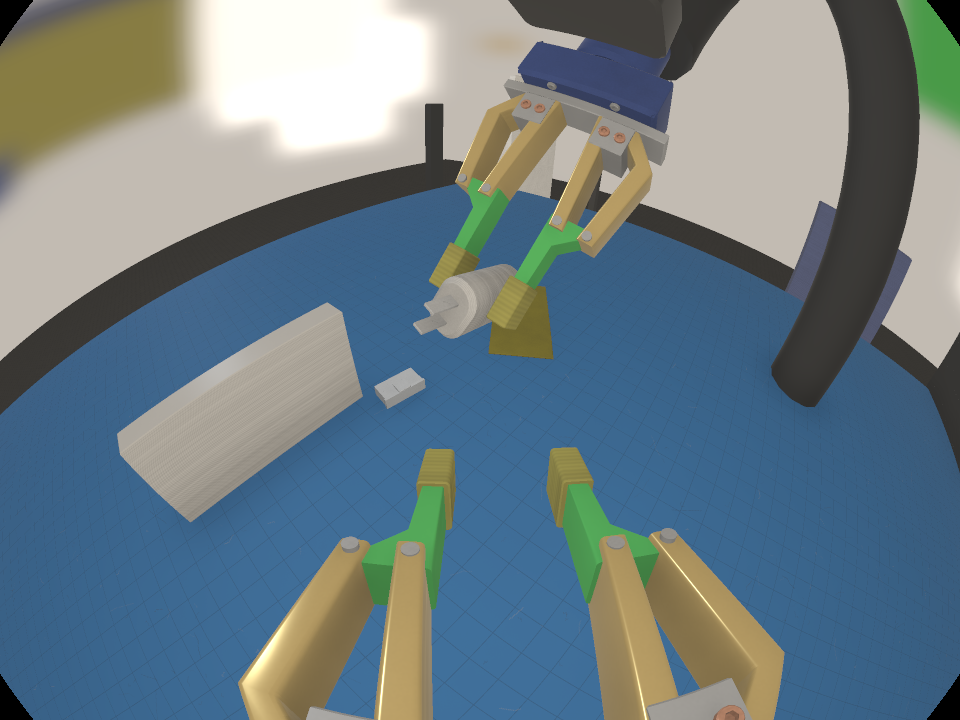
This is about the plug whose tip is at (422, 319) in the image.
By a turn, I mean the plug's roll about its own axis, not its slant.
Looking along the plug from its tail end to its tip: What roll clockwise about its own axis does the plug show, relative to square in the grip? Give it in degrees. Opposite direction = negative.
-15.2
